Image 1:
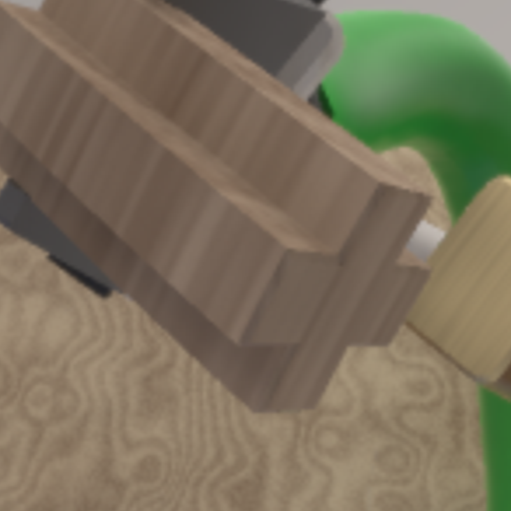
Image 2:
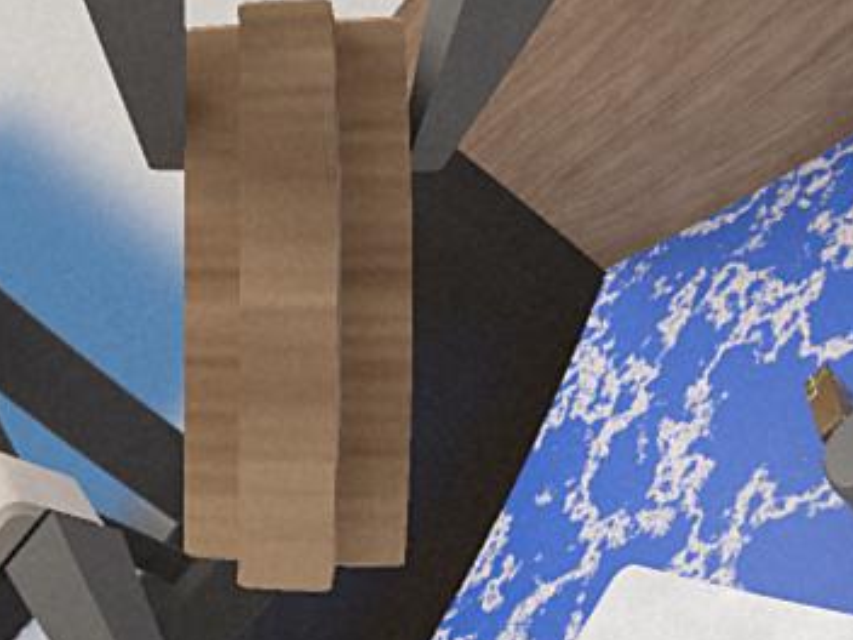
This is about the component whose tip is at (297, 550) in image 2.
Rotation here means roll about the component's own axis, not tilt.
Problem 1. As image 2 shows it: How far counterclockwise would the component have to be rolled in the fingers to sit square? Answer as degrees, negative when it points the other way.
13
